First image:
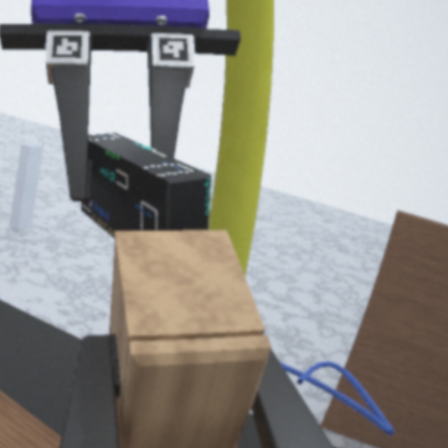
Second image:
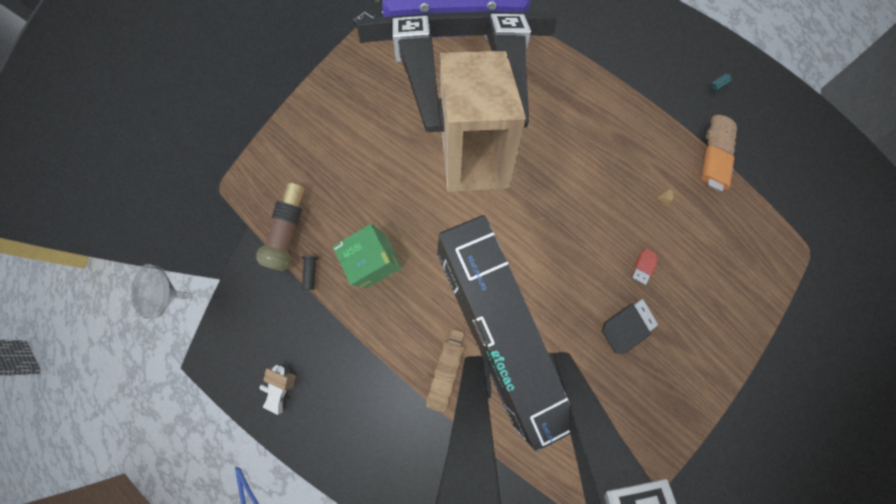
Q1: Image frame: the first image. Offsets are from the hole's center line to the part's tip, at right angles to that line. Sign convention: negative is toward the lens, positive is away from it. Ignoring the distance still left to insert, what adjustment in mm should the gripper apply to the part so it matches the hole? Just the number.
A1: -4.1
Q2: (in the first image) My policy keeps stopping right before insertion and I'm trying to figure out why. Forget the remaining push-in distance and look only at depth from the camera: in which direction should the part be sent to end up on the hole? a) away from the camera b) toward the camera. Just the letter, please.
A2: b
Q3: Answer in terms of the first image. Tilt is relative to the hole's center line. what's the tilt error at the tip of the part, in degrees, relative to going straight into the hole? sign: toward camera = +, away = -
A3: +8°
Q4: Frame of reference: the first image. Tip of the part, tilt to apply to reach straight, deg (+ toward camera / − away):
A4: -8°
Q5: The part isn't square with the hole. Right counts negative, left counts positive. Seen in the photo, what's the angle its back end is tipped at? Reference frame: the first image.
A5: 22°
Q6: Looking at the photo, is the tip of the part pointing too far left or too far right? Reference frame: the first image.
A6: It's pointing too far right.
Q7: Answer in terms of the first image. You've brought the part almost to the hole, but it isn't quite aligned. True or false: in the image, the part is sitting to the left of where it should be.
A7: False
